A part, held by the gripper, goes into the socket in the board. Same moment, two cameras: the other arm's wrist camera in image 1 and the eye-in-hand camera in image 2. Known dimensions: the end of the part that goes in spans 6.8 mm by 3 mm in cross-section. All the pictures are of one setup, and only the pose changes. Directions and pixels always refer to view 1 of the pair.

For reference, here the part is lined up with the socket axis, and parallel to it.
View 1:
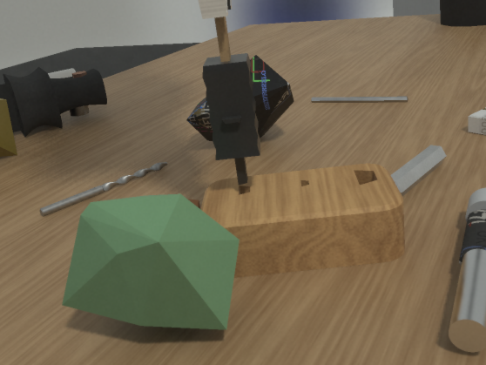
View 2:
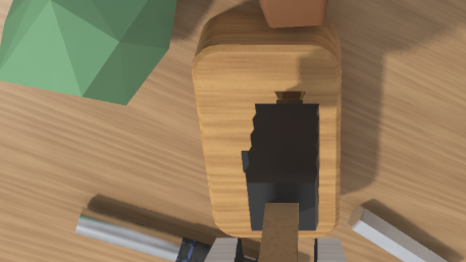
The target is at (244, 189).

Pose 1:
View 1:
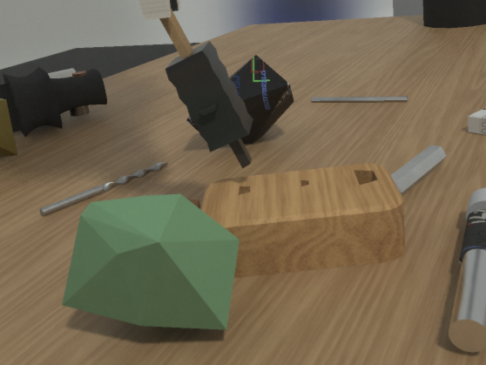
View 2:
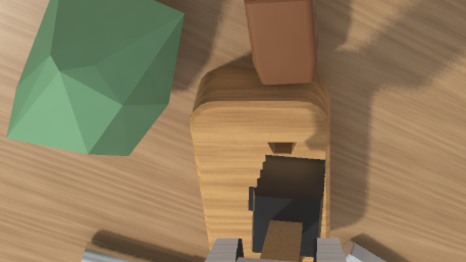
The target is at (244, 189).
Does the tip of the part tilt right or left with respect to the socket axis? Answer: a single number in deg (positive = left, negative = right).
-20

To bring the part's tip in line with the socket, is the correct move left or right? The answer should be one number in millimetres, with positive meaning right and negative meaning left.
-2

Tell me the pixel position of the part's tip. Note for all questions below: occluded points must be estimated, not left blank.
(247, 163)

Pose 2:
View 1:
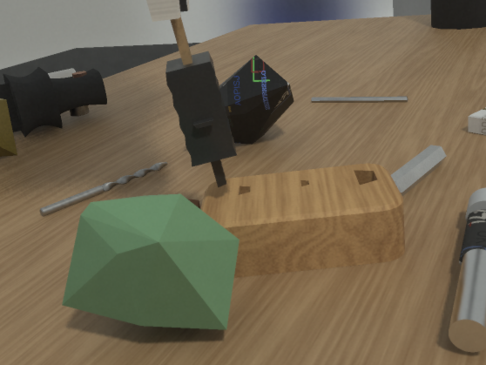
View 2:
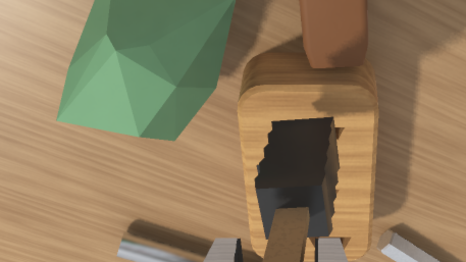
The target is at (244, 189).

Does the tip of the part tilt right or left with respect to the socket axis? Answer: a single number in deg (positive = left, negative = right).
-6

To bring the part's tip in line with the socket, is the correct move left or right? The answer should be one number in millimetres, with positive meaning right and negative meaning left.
7

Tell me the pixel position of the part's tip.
(222, 182)
